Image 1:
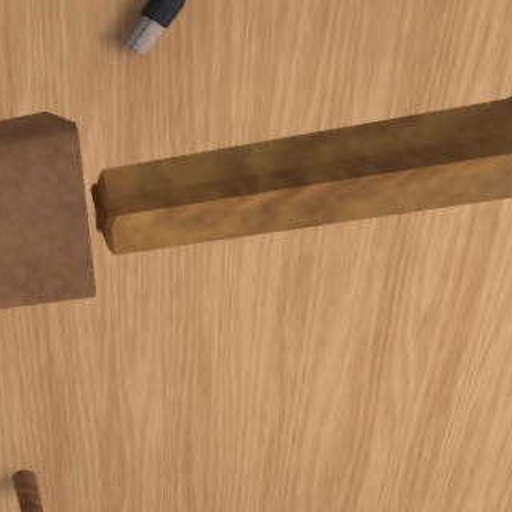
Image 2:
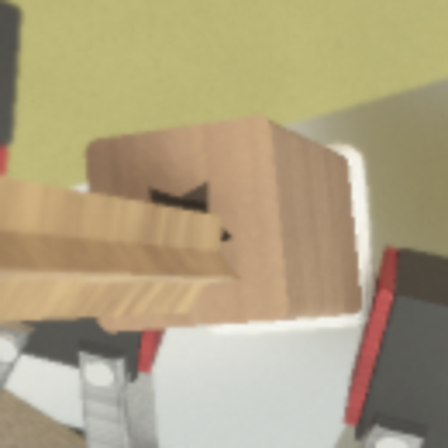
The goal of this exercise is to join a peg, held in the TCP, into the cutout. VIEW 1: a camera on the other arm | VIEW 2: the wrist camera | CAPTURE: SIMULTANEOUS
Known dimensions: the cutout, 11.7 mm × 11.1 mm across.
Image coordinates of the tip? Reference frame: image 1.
(99, 212)

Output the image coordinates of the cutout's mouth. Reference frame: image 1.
(68, 196)

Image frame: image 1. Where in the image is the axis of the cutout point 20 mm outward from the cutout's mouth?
(227, 169)

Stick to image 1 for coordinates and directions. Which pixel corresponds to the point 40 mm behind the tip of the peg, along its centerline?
(460, 154)

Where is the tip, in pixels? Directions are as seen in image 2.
(192, 259)

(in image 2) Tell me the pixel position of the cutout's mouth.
(182, 226)

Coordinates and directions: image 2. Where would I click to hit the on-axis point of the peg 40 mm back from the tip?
(43, 248)

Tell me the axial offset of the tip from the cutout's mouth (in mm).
3.0 mm

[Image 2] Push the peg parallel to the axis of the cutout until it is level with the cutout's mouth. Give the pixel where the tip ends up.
(201, 259)

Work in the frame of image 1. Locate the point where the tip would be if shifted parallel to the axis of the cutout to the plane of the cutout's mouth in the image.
(75, 216)

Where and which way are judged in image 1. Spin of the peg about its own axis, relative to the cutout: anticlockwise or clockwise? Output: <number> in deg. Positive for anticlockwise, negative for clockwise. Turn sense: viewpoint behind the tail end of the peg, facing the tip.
-8

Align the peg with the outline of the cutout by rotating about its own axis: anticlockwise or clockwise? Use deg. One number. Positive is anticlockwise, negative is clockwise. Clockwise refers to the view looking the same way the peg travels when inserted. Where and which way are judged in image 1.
8

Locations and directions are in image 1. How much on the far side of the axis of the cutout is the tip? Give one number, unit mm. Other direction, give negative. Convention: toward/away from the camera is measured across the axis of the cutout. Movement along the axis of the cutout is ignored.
-3.4

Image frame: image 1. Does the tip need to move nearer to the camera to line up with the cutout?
No

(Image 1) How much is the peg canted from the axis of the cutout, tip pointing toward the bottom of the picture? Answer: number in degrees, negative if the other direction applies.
0

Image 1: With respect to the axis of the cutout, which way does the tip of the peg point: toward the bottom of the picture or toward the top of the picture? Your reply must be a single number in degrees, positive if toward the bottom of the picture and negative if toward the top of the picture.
0
